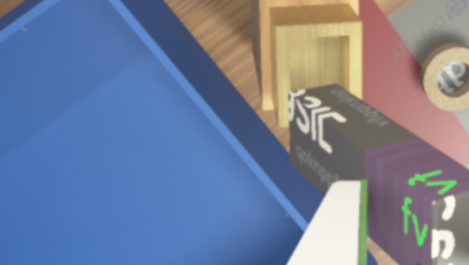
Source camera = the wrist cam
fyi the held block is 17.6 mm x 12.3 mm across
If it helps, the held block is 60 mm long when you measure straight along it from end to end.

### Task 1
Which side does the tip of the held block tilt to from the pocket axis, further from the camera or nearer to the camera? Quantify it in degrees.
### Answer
Nearer, 6°
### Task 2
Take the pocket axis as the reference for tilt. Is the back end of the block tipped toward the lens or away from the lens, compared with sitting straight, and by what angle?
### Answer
Away from the lens, 6°
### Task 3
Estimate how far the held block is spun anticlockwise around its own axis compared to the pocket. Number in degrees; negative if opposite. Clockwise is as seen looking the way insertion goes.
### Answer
0
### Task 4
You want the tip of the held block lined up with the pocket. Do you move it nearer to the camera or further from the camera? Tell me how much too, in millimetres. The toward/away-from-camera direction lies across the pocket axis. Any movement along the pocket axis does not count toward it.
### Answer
0 mm
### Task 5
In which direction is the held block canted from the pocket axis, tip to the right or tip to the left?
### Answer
Left
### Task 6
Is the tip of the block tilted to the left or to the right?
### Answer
The tip is tilted to the left.
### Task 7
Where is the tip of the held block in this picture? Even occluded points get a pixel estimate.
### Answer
(312, 122)
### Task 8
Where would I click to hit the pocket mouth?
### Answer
(320, 75)
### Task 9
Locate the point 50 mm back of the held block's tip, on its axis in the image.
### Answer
(431, 215)
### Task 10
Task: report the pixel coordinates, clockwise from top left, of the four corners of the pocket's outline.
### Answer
(288, 38), (349, 35), (350, 110), (290, 115)
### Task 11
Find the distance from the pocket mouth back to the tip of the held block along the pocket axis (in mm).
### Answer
26 mm
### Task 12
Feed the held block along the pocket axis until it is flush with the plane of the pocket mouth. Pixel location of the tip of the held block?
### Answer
(299, 84)
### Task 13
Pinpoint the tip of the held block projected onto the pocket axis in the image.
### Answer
(335, 111)
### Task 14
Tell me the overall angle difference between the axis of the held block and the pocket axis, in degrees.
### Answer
18°
